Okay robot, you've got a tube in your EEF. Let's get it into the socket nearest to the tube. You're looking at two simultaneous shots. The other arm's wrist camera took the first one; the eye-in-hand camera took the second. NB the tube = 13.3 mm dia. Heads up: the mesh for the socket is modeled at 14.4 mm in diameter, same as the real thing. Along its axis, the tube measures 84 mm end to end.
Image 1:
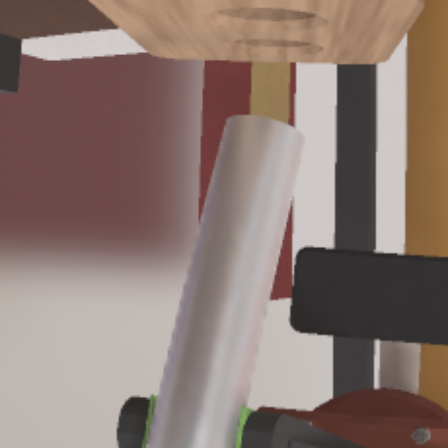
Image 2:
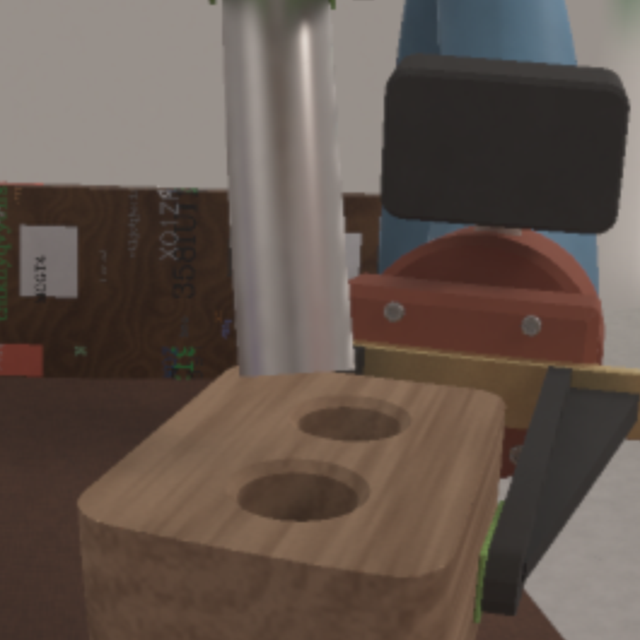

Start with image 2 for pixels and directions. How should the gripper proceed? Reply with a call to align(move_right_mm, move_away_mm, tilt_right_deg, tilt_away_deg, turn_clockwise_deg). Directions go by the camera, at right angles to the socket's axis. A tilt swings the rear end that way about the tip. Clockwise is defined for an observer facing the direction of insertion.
align(0.3, -1.4, 5, -20, 0)

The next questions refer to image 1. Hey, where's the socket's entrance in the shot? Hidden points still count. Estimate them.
(272, 47)

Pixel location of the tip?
(265, 132)

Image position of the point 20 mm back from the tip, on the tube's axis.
(237, 249)

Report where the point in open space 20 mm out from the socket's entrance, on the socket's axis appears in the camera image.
(269, 168)

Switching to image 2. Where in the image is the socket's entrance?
(297, 488)

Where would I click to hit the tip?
(297, 373)

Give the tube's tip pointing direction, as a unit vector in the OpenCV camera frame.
[0.08, 0.98, -0.18]

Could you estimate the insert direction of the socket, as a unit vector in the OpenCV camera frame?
[-0.06, 0.99, 0.15]

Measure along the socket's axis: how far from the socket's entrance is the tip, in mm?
14.1 mm

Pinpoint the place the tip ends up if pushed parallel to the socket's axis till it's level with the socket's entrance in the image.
(295, 483)

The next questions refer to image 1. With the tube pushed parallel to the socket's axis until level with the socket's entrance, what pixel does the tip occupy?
(268, 46)

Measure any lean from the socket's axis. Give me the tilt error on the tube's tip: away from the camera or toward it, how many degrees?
Away from the camera, 17°

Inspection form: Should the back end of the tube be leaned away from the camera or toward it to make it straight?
The back end should be leaned 17° away from the camera.

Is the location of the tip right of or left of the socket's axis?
left

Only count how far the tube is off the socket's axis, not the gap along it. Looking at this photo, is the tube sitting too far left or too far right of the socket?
It's sitting too far left.
